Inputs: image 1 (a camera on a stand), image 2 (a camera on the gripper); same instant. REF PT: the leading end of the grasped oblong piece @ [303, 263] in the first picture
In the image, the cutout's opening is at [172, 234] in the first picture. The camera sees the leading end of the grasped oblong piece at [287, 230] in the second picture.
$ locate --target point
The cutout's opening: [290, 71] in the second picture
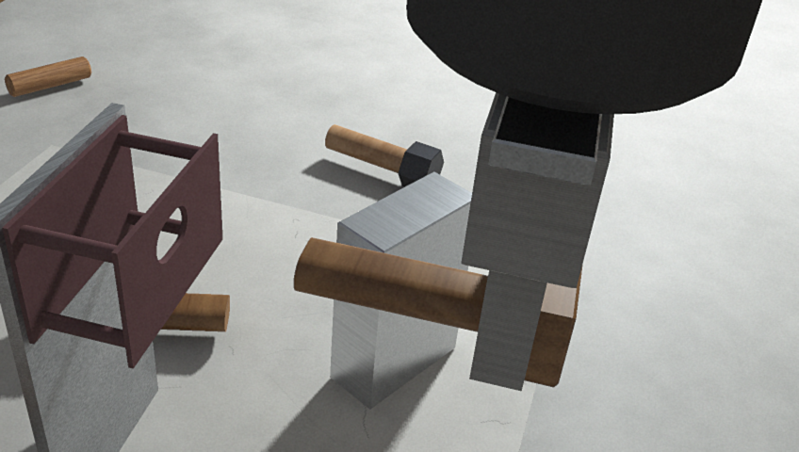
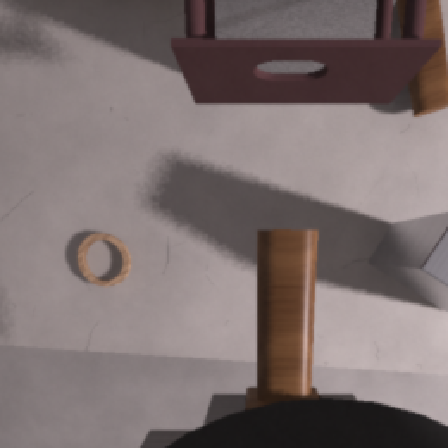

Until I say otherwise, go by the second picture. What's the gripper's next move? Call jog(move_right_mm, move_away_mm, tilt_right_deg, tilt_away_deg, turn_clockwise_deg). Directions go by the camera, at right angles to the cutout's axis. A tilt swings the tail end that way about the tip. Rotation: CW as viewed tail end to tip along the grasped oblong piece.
jog(0.0, -0.1, 0, 0, 0)
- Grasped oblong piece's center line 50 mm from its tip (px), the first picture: [470, 300]
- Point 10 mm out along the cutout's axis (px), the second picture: [289, 112]
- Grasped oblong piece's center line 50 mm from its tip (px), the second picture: [284, 385]
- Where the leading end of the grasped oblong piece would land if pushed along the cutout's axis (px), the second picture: [290, 71]
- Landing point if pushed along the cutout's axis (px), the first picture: [172, 234]
